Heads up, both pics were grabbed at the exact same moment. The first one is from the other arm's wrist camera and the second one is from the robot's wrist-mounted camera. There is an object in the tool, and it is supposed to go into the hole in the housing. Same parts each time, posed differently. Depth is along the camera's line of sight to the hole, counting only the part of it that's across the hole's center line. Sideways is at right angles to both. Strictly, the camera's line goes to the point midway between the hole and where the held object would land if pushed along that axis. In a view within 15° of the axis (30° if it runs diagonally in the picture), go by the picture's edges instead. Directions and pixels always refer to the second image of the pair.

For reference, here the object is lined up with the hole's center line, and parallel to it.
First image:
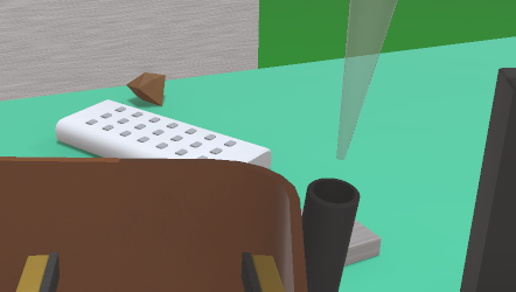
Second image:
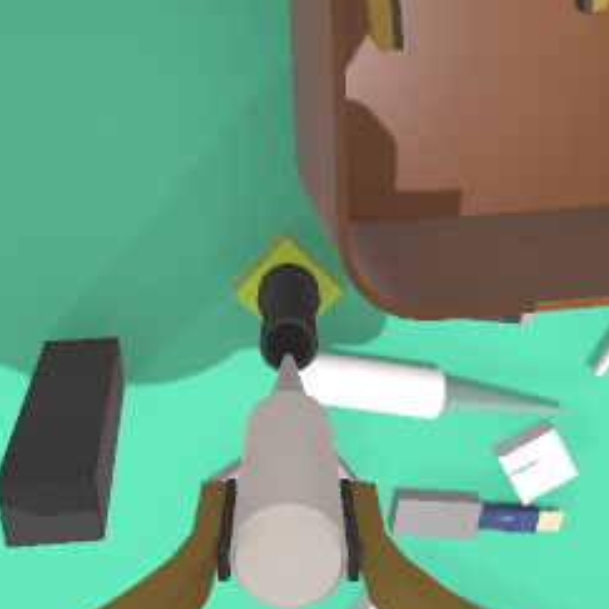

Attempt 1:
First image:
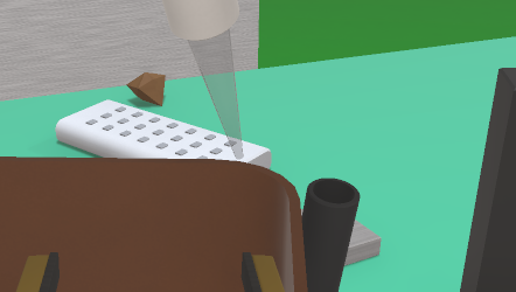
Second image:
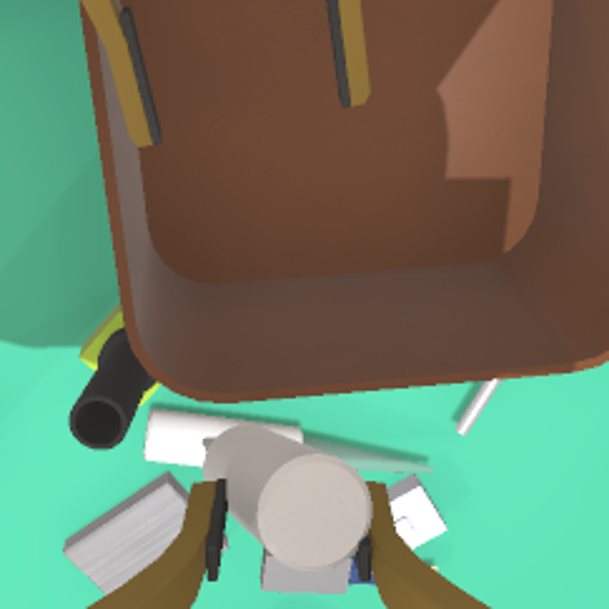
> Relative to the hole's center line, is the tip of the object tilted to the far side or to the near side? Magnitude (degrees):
far side, 20°

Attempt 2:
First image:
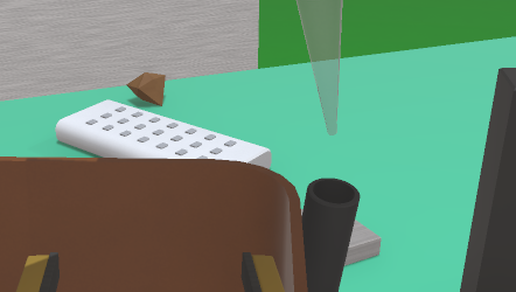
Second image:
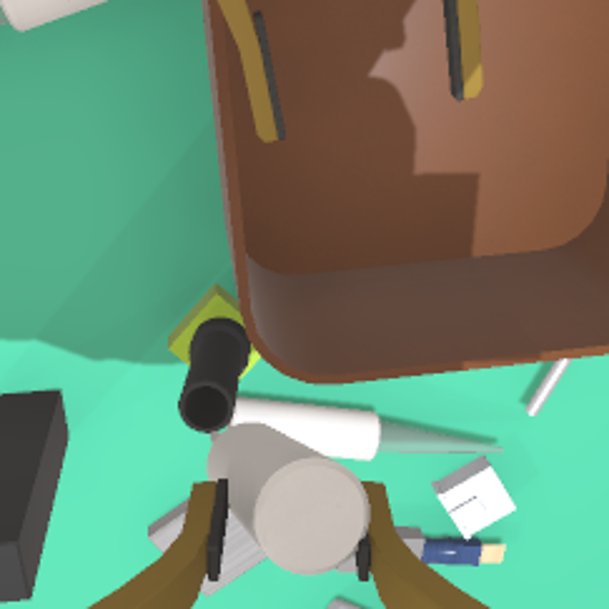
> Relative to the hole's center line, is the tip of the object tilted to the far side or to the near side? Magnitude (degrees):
far side, 17°

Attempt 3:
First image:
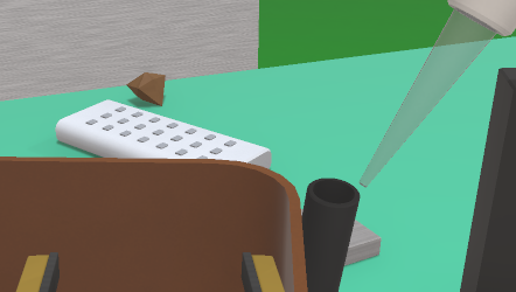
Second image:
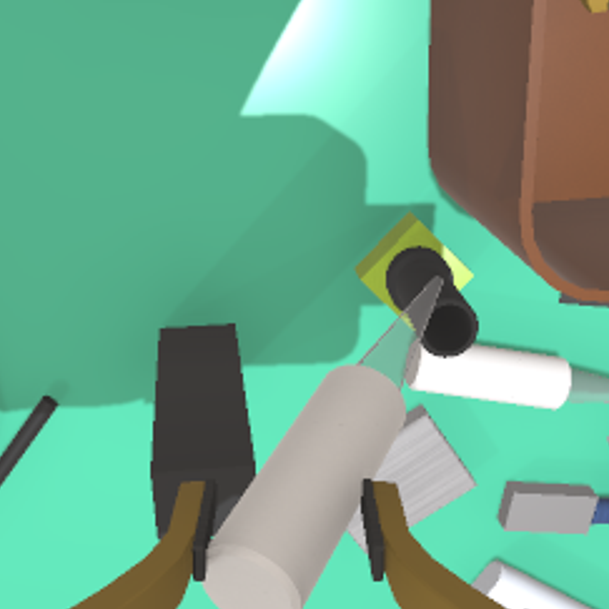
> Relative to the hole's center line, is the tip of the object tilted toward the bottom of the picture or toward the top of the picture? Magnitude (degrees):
up, 17°
